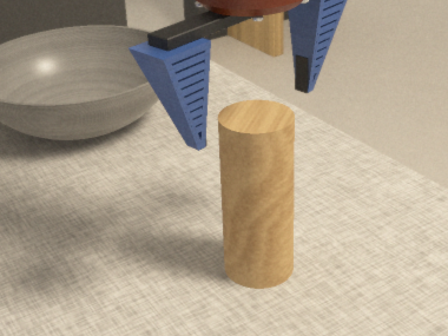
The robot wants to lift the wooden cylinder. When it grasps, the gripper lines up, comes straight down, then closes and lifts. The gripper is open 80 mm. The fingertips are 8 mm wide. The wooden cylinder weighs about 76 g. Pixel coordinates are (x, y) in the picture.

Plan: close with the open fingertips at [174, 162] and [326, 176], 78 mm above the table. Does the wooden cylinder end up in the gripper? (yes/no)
no
